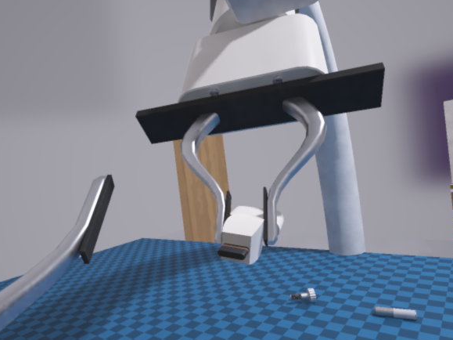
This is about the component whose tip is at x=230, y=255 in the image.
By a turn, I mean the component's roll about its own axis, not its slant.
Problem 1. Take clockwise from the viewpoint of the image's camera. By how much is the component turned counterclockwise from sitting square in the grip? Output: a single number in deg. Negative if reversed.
-12.0

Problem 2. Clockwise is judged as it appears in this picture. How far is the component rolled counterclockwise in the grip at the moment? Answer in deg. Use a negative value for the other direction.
-12.0

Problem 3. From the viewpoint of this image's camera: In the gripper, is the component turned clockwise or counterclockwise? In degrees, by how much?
12.0° clockwise

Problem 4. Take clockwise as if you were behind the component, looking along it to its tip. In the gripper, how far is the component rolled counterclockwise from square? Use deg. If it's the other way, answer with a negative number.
+12.0
